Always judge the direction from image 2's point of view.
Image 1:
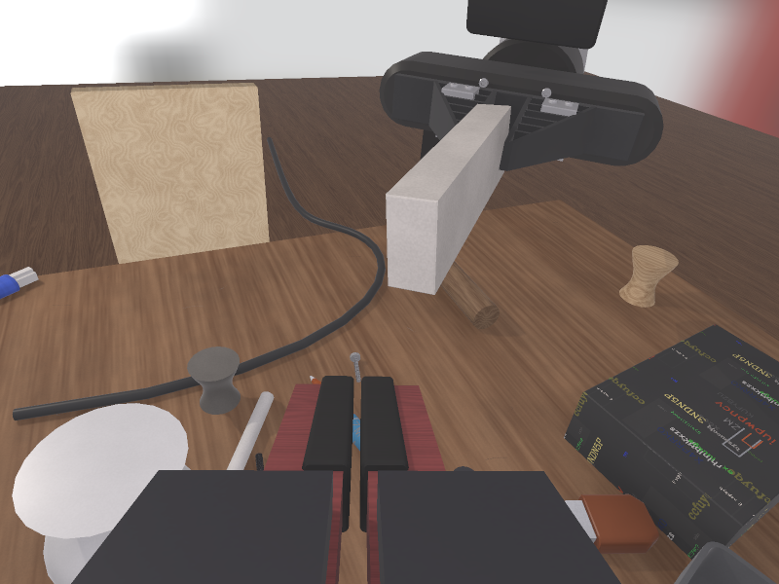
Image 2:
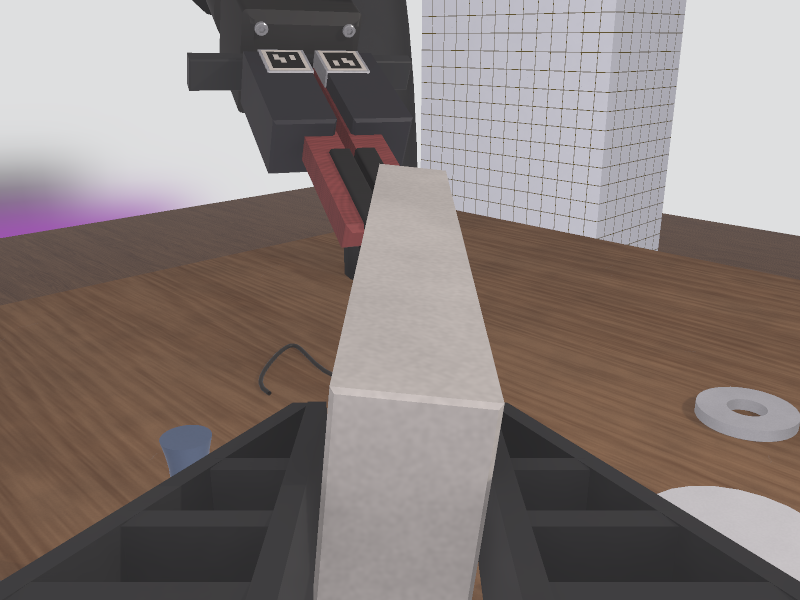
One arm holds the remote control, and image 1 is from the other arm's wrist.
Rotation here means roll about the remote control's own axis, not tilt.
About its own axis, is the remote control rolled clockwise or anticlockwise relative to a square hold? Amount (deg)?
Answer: Clockwise, 6°
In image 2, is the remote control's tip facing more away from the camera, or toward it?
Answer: Away
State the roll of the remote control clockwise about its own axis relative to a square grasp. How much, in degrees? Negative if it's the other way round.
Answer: 6
